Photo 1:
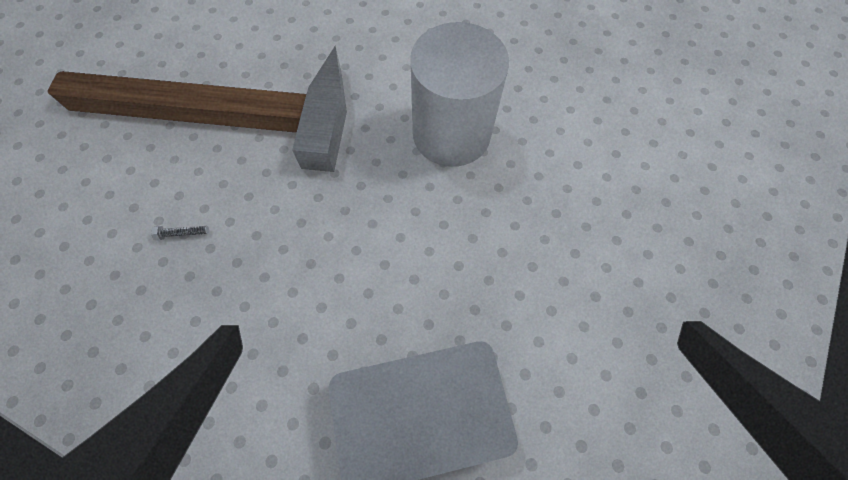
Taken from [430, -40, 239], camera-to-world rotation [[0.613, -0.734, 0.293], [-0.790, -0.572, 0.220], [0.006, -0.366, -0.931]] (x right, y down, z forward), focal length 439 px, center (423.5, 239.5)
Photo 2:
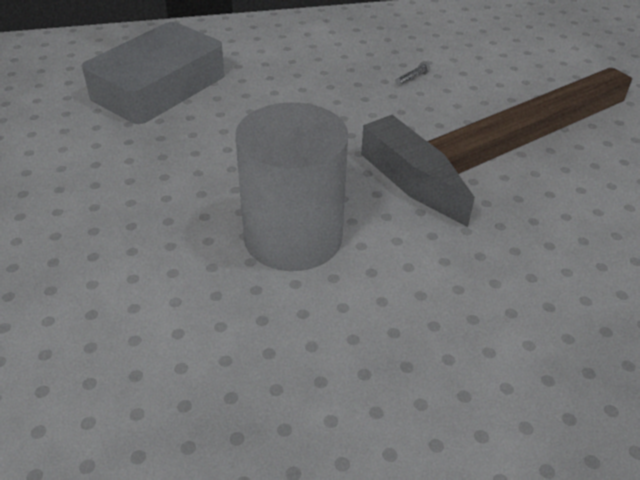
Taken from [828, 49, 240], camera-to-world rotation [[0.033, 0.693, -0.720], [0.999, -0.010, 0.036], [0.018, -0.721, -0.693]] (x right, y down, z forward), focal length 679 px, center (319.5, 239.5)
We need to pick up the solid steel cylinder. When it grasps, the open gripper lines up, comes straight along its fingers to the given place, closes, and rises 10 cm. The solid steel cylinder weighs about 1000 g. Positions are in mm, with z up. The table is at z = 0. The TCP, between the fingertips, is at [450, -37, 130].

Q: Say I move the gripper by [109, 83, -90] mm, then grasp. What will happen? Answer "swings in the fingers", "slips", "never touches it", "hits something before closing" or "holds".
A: slips

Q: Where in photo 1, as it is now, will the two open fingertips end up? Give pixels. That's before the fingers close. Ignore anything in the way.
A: [344, 110] and [540, 109]

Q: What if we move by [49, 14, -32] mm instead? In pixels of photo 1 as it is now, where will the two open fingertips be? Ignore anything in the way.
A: [349, 215] and [655, 213]

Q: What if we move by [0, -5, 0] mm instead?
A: [256, 350] and [699, 346]

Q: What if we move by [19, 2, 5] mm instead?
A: [281, 266] and [715, 263]

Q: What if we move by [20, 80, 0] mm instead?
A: [101, 116] and [463, 115]

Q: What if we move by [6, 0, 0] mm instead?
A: [257, 317] and [690, 314]

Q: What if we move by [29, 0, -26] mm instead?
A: [337, 277] and [675, 275]

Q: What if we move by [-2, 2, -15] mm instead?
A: [251, 344] and [641, 341]
